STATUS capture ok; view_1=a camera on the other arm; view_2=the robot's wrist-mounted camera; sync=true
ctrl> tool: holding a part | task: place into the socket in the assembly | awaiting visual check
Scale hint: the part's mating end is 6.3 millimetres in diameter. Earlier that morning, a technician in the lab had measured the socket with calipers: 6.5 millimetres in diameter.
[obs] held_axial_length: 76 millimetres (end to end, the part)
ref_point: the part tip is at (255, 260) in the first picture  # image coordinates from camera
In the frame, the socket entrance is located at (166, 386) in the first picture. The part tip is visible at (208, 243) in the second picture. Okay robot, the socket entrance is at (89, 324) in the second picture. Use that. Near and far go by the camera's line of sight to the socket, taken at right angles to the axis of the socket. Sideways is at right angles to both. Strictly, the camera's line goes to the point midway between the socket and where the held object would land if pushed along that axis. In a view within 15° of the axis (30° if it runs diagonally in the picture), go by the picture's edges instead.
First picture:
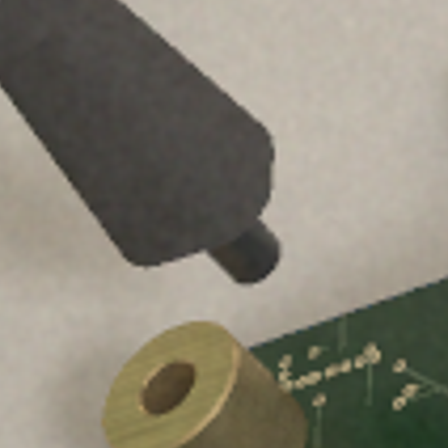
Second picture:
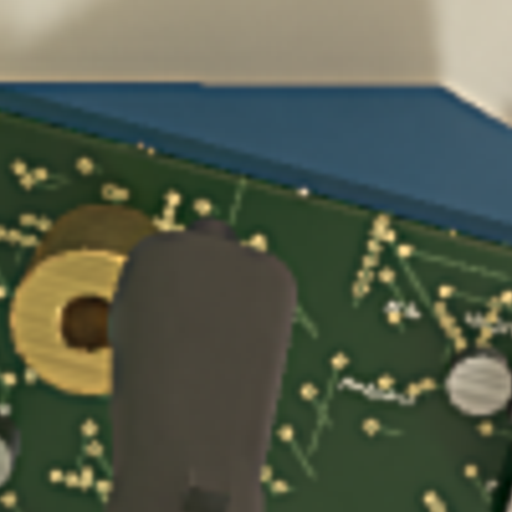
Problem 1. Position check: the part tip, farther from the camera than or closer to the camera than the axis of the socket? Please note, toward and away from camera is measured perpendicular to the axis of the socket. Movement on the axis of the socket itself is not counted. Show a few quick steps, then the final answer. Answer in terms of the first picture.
The first picture: tip at (255, 260), socket at (166, 386)
The second picture: tip at (208, 243), socket at (89, 324)
Let g be the gap along the axis, d the offset away from the first picture's camera, and s the offset to the right in the first picture
s ≈ 15.1 mm
In the first picture it looks 2.4 mm out along the axis: 0.8 g + 0.6 d - 0.04 s = 2.4
In the second picture it looks -11.2 mm out along the axis: 0.47 g - 0.68 d - 0.57 s = -11.2
Solving: g = 0.6 mm, d = 4.2 mm
=> Farther
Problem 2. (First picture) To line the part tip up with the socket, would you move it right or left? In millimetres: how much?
15.1 mm left
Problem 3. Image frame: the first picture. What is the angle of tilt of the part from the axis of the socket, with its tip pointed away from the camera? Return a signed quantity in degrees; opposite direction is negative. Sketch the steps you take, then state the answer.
Tip at (255, 260)
30 mm back along its center line: (87, 75)
If it were straight, that would be at (74, 60)
The difference has a component of 18.4 px closer to the camera
At about 4.99 px/mm, that's 18.4 / 4.99 = 3.7 mm
Its tail end leans asin(3.7 / 30) = 7° that way, so its tip points farther from the camera
=> +7
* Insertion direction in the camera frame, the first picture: [0.61, 0.60, 0.52]
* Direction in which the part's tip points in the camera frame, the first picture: [0.57, 0.54, 0.62]
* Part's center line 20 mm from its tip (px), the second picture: (198, 358)
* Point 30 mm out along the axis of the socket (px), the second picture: (33, 487)
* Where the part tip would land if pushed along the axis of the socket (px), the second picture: (208, 241)
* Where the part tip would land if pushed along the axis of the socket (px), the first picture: (258, 263)
